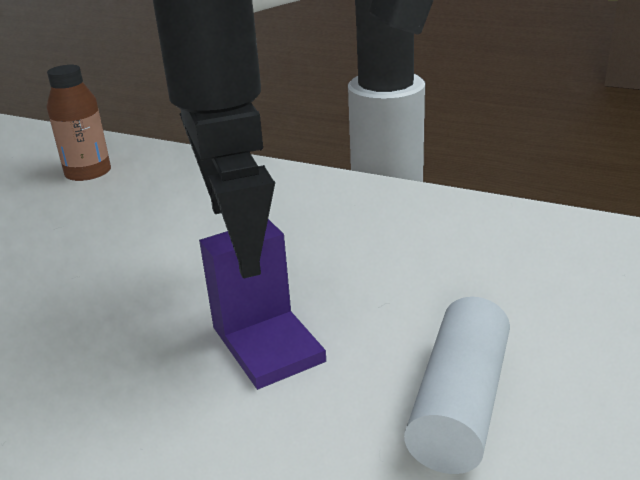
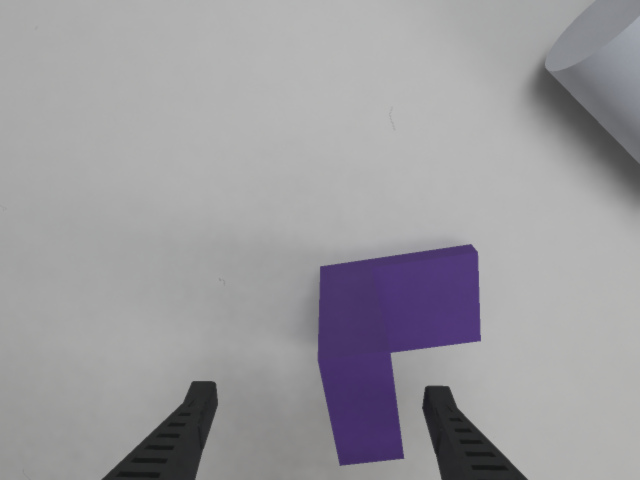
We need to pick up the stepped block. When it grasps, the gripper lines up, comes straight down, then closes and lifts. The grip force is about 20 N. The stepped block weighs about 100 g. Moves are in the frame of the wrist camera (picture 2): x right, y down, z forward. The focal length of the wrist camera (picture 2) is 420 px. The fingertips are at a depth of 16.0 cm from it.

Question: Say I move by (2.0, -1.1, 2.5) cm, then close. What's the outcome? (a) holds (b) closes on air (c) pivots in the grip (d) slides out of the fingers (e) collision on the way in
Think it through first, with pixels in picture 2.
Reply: Open fingertips: (277, 346) and (455, 350)
Their height above the table: 3.4 cm
Way in: clear.
The fingers overlap it by 3.8 cm from their tips.
Width at the pads: 2.6 cm
Once gripped, the pads press on it about 10° from head-on.
Weight: about 100 g
Center of mass: (372, 337), 0.9 cm horizontally from the middle of where it's gripped
The pads can hold that.
Answer: a

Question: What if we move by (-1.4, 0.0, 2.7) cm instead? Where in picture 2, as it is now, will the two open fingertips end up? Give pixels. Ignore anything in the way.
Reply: (200, 370) and (376, 374)

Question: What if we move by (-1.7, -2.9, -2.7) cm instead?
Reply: (142, 331) and (389, 336)

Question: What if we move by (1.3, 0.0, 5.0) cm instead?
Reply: (268, 356) and (425, 359)

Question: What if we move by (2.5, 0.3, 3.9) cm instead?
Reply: (291, 368) and (456, 371)

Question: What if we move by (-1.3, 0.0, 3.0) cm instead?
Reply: (205, 368) and (378, 371)

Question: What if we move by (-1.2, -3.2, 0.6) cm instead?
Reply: (190, 307) and (387, 311)

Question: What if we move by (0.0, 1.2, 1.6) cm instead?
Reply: (226, 408) and (413, 412)
